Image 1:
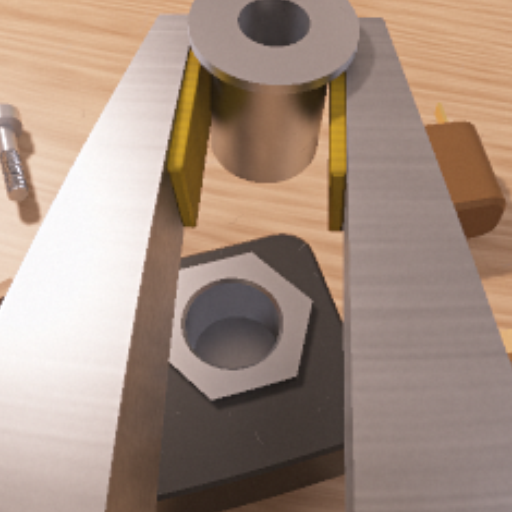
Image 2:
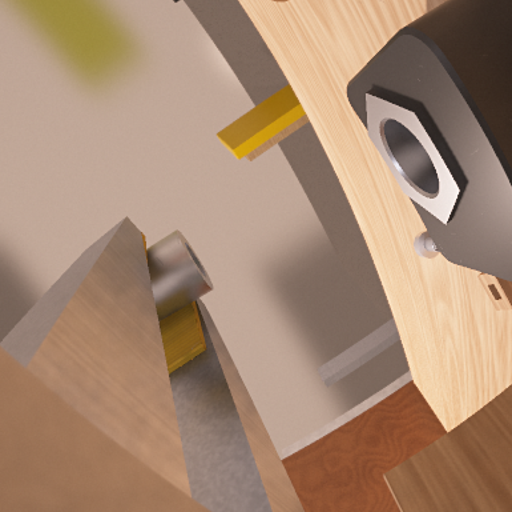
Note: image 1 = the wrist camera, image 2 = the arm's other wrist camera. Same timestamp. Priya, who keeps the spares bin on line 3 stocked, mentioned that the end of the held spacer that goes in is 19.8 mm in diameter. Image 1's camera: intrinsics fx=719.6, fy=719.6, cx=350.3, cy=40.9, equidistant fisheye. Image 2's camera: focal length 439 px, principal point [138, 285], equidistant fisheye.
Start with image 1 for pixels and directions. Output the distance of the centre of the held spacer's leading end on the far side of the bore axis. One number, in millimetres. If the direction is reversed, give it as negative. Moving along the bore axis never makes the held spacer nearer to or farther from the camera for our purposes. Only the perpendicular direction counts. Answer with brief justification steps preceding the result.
Image 1: leading end at [264, 139], bore at [232, 322]
Image 2: leading end at [195, 259], bore at [408, 158]
Let g be the gap along the axis, d the offset away from image 1's camera, and s the offset to the right in image 1
s ≈ 9.4 mm
In image 1 it looks 32.5 mm out along the axis: 0.41 g + 0.91 d - 0.06 s = 32.5
In image 2 it looks 62.7 mm out along the axis: 0.92 g + 0.36 d - 0.14 s = 62.7
Solving: g = 67.2 mm, d = 6.1 mm
=> +6.1
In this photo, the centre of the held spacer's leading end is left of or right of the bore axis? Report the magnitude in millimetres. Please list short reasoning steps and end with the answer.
Leading end at [264, 139], bore at [232, 322]
Gap along the axis ≈ 67.1 mm
Pushed straight in, it lands at [267, 299]
Its miss has a component of 36.6 px right
Scale that way ≈ 3.9 px/mm
Offset = 36.6 / 3.9 = 9.4 mm
=> Right, 9.4 mm
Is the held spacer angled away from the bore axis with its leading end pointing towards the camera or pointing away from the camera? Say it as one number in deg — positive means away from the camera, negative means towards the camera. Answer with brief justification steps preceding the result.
If it were straight, the held spacer would be seen about 38° from end-on
It's seen about 38° from end-on
Its back end leans 38 - 38 = 0°
=> 0
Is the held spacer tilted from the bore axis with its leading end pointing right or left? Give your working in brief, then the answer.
Leading end at [264, 139]
20 mm back along its center line: [270, 63]
If it were straight, that would be at [263, 62]
The difference has a component of 6.6 px right
At about 6.1 px/mm, that's 6.6 / 6.1 = 1.1 mm
Its back end leans asin(1.1 / 20) = 3° that way, so its leading end points left
=> Left
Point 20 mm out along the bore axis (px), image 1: [227, 288]
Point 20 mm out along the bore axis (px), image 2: [355, 196]
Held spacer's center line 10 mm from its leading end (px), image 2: [165, 277]
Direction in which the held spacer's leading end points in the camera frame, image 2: [0.82, -0.51, -0.24]
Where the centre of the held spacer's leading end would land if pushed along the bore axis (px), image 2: [383, 128]
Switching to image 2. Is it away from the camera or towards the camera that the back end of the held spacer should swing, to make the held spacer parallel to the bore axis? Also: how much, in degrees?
Away, 1°
